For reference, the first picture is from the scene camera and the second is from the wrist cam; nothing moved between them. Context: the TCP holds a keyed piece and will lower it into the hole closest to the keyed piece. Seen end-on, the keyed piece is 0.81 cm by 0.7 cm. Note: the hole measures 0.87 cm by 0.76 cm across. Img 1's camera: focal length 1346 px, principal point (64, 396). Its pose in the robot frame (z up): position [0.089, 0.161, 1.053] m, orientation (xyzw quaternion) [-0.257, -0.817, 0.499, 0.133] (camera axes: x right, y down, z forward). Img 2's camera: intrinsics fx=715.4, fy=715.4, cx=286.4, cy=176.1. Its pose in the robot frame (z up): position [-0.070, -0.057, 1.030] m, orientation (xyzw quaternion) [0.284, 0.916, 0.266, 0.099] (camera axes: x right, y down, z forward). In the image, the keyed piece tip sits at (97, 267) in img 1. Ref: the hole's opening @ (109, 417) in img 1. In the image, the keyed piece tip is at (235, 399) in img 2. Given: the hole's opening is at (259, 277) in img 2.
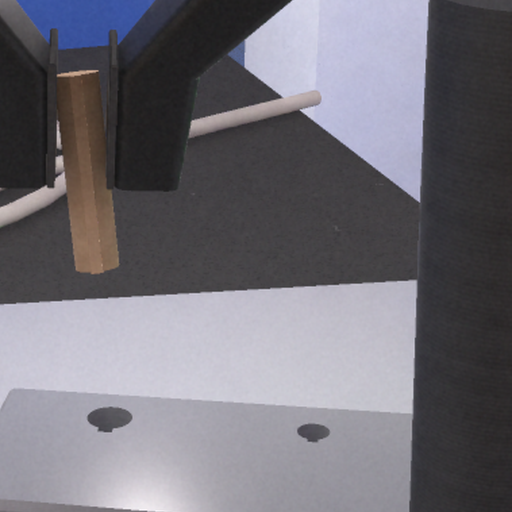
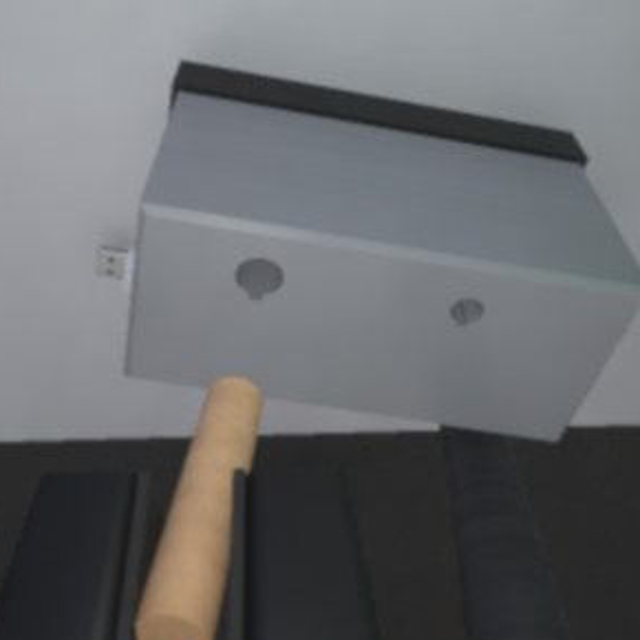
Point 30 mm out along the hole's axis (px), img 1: (105, 249)
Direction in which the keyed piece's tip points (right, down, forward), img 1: [0.12, 0.95, 0.30]
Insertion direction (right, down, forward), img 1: [0.04, 0.88, 0.47]
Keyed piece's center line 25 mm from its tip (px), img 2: (186, 585)
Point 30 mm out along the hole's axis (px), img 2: (244, 442)
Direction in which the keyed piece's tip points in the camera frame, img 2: [0.11, -0.39, 0.91]
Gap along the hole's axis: 26.0 mm
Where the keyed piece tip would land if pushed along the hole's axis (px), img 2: (250, 263)
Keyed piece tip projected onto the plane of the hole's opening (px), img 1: (101, 410)

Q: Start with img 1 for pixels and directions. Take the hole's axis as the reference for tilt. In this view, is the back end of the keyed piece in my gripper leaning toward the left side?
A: Yes

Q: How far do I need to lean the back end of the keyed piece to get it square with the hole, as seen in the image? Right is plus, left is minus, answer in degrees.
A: 4.6°

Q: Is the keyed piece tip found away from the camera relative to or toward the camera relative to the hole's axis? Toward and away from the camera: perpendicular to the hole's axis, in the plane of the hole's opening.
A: Away

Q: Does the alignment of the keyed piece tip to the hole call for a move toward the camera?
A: Yes

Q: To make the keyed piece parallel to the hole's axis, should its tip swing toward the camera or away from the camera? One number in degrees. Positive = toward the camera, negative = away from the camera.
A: -9.9

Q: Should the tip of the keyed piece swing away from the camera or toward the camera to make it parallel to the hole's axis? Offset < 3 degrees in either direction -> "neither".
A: Away

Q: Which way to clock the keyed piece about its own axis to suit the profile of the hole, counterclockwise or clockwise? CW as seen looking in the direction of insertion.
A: Clockwise

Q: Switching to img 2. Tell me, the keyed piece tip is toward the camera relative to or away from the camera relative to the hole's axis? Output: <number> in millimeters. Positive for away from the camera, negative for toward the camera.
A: -2.6

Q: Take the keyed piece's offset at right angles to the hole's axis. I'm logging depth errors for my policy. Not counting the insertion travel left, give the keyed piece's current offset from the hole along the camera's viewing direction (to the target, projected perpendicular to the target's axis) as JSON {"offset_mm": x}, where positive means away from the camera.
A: {"offset_mm": -2.6}

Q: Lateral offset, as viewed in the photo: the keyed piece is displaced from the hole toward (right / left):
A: Left

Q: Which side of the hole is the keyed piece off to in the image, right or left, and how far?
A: Left, 1.6 mm
